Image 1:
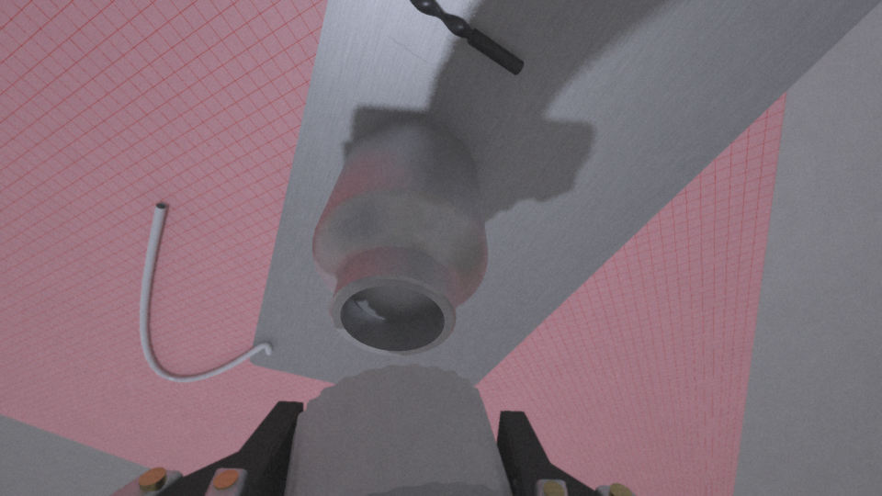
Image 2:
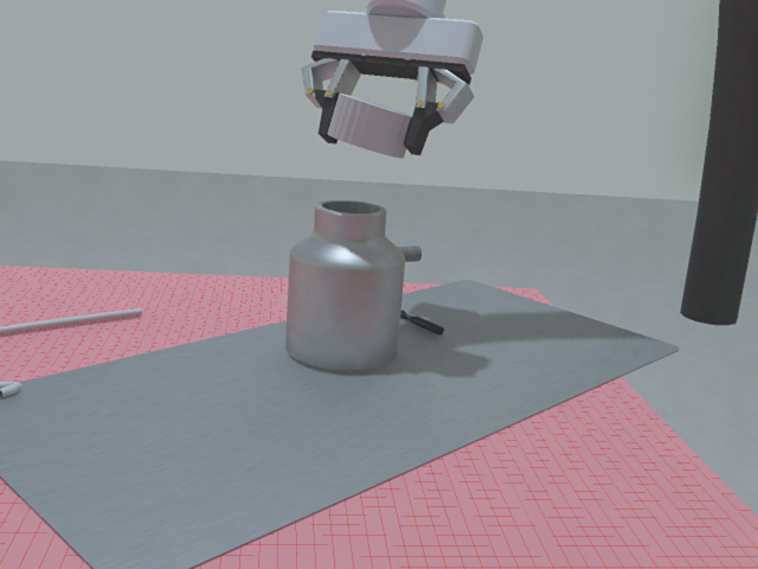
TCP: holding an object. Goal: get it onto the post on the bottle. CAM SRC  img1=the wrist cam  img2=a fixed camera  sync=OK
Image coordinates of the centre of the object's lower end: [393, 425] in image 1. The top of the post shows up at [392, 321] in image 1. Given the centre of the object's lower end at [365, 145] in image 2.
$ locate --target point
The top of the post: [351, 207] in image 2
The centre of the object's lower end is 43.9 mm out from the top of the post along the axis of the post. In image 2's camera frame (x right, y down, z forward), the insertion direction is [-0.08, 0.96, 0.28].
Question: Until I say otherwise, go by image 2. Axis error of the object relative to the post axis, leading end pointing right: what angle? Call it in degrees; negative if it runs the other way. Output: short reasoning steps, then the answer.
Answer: Leading end at [365, 145]
20 mm back along its center line: [374, 118]
If it were straight, that would be at [367, 117]
The difference has a component of 6.5 px right
At about 1.43 px/mm, that's 6.5 / 1.43 = 4.5 mm
Its back end leans asin(4.5 / 20) = 13° that way, so its leading end points left
Answer: -13
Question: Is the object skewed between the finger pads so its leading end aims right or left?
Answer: Left
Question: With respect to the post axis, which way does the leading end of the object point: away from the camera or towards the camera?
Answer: Towards
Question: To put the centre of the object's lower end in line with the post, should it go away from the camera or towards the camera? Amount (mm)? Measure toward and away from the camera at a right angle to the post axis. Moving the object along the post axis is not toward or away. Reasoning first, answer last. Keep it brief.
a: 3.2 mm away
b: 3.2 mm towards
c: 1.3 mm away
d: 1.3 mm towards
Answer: Image 2: leading end at [365, 145], post at [351, 207]
Image 1: leading end at [393, 425], post at [392, 321]
Let g be the gap along the axis, d the offset away from image 2's camera, and s the offset to the right in image 2
s ≈ 7.3 mm
In image 2 it looks 43.7 mm out along the axis: 0.98 g + 0.2 d = 43.7
In image 1 it looks 30.8 mm out along the axis: 0.79 g - 0.52 d - 0.31 s = 30.8
Solving: g = 43.9 mm, d = 3.2 mm
Answer: b
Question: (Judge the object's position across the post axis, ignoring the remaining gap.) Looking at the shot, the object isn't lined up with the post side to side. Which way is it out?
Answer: Right
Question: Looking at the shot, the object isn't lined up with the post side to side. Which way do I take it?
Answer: Left
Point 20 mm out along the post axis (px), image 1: [386, 365]
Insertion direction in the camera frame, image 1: [0.01, -0.65, 0.76]
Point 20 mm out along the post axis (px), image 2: [353, 179]
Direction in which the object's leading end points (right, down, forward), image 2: [-0.30, 0.93, 0.23]
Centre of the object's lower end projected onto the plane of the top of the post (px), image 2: [361, 207]
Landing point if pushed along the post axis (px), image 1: [405, 312]
